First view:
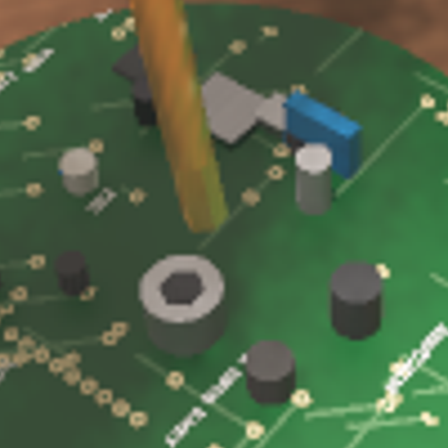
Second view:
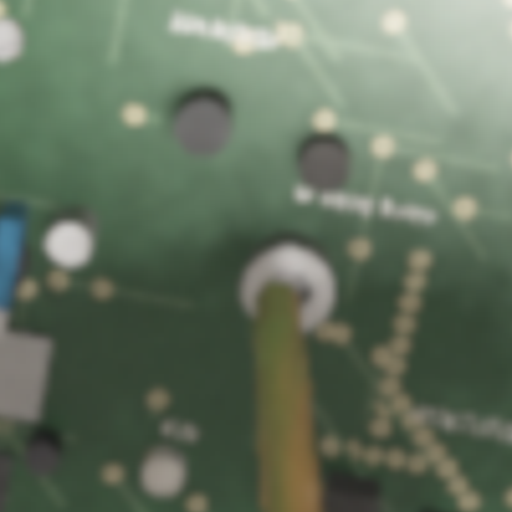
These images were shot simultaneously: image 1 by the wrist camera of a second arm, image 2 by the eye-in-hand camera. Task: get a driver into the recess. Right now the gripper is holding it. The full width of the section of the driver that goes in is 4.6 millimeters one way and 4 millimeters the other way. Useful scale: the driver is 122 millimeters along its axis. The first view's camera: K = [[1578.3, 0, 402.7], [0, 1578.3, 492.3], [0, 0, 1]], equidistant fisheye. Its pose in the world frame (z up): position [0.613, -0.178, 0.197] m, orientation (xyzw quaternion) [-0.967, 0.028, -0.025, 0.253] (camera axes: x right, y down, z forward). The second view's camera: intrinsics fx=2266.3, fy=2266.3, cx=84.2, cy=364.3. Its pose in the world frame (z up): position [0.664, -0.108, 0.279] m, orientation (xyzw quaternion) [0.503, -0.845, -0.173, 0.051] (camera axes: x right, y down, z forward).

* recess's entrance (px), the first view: (181, 287)
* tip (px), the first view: (206, 218)
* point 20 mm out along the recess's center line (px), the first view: (165, 167)
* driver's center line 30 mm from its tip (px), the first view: (156, 5)
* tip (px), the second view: (276, 298)
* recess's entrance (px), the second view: (288, 291)
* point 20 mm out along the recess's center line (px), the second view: (287, 358)
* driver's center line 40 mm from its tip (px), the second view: (290, 491)
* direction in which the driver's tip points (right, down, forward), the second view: [0.05, -0.41, 0.91]
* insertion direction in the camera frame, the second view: [0.09, -0.34, 0.93]
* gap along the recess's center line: 12.5 mm
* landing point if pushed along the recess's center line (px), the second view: (277, 259)
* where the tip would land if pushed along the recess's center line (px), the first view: (213, 290)

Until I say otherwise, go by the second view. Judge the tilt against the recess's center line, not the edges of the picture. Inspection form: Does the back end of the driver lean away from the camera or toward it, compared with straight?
The back end leans 4° away from the camera.

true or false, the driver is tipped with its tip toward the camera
true

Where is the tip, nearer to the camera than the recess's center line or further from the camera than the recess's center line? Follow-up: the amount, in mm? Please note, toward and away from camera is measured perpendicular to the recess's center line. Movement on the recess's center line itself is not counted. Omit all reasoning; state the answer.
nearer, 3.4 mm

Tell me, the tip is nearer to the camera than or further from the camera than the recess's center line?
nearer
